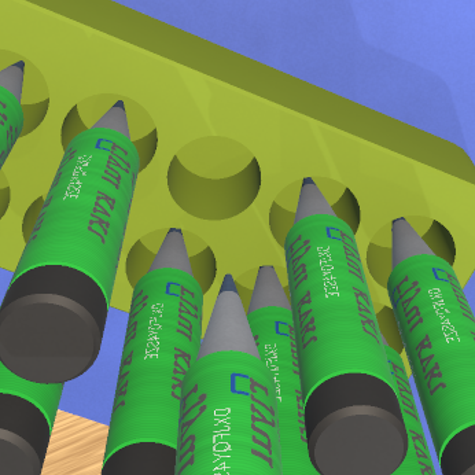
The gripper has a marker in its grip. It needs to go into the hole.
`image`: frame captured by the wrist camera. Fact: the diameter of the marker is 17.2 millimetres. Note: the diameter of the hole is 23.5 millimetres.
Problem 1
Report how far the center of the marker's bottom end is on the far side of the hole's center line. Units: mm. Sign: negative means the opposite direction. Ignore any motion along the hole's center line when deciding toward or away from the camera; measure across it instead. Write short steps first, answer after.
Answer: Leading end at (228, 277), hole at (214, 178)
Gap along the axis ≈ 29.4 mm
Pushed straight in, it lands at (228, 211)
Its miss has a component of 32.1 px away from the camera
Scale that way ≈ 3.55 px/mm
Offset = 32.1 / 3.55 = 9.0 mm
So: 9.0

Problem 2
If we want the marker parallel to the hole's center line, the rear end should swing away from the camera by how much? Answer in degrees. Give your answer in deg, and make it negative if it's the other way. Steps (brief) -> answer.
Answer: If it were straight, the marker would be seen about 33° from end-on
It's seen about 33° from end-on
Its rear end leans 33 - 33 = 0°
So: 0

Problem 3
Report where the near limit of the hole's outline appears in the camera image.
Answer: (214, 135)

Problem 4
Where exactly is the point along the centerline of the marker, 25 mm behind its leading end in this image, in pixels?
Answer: (228, 350)

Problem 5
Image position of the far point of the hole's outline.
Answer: (213, 220)

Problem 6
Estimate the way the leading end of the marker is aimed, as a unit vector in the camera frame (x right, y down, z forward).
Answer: [-0.04, -0.32, 0.95]

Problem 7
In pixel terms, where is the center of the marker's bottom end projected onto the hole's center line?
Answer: (212, 241)

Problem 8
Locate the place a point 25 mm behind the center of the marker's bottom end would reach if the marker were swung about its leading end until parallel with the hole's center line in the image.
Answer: (228, 350)
